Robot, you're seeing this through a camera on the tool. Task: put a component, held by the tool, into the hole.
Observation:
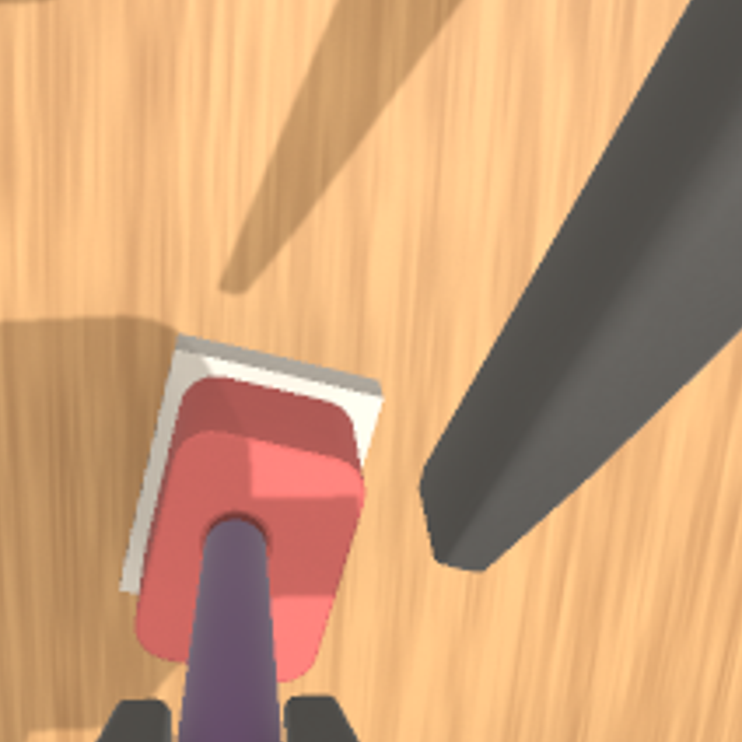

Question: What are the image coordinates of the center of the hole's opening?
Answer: (236, 543)
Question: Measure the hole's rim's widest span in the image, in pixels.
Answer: 62 px
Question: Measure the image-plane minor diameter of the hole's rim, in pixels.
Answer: 56 px
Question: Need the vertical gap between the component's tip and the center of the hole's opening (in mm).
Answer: 12.3 mm
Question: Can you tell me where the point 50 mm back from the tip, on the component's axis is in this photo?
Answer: (232, 624)
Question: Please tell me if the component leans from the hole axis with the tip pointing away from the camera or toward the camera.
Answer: Away
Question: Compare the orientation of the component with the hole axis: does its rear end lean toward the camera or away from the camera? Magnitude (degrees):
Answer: Toward, 15°
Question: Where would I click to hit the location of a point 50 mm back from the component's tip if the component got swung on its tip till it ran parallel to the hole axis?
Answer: (232, 719)
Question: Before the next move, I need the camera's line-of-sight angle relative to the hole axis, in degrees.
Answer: 25°
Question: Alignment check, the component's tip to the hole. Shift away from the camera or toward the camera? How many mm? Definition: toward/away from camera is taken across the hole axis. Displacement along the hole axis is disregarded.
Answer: Away, 4.6 mm
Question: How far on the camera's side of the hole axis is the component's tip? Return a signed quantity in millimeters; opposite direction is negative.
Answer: 4.6
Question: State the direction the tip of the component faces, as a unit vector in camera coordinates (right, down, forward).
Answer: [-0.03, -0.29, 0.96]
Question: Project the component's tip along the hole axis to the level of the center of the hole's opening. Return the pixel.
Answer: (235, 518)
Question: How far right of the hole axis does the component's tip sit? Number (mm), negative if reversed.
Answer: -0.2
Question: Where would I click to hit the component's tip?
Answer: (234, 550)
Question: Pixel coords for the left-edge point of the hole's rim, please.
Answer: (205, 543)
